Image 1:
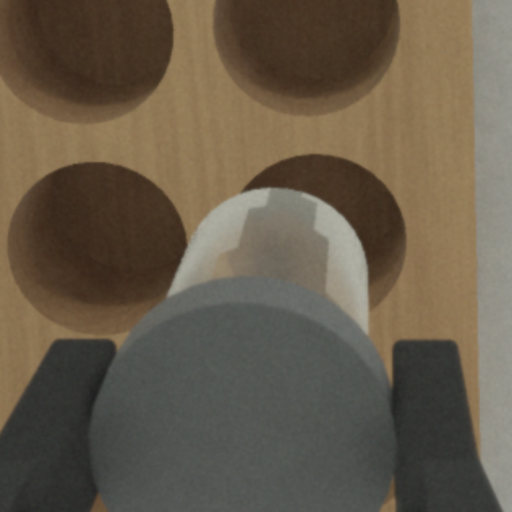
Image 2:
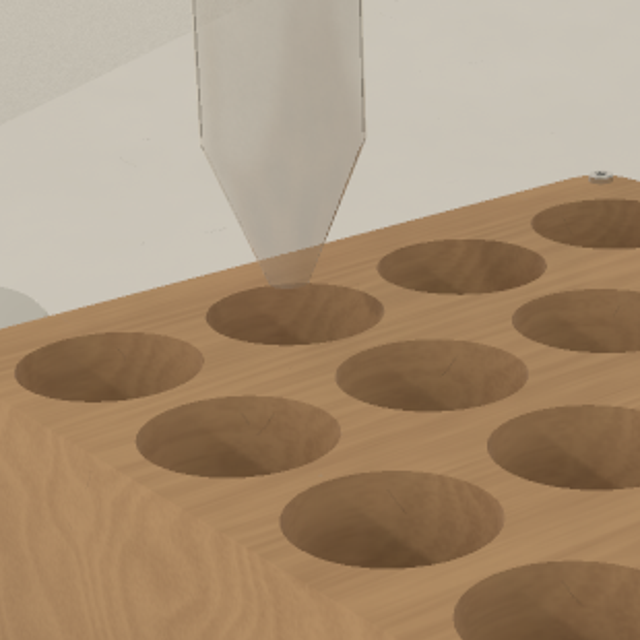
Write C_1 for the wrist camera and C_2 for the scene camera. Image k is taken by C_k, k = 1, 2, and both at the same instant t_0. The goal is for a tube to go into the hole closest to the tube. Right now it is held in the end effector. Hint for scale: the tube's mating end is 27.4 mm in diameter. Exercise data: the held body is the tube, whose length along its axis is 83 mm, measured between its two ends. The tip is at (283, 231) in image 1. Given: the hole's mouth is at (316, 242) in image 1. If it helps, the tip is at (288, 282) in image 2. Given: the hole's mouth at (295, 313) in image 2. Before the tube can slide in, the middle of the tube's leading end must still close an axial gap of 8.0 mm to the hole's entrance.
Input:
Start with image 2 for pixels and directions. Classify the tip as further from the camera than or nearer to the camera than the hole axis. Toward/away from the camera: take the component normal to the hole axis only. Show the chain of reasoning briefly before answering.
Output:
Image 2: tip at (288, 282), hole at (295, 313)
Image 1: tip at (283, 231), hole at (316, 242)
Let g be the gap along the axis, d the offset away from image 2's camera, and s the offset to the right in image 2
s ≈ -0.9 mm
In image 2 it looks 5.3 mm out along the axis: 0.94 g + 0.34 d = 5.3
In image 1 it looks -5.5 mm across the axis (right is positive): 0.89 d - 0.45 s = -5.5
Solving: g = 8.0 mm, d = -6.6 mm
Final answer: Nearer
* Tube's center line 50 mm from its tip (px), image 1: (263, 338)
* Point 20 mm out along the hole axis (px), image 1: (312, 278)
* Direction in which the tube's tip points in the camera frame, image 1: [0.00, -0.22, 0.98]
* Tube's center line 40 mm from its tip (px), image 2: (278, 46)
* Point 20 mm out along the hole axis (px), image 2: (290, 201)
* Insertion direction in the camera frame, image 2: [0.03, 0.90, 0.42]
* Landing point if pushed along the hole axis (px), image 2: (290, 326)
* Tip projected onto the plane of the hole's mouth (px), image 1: (286, 218)
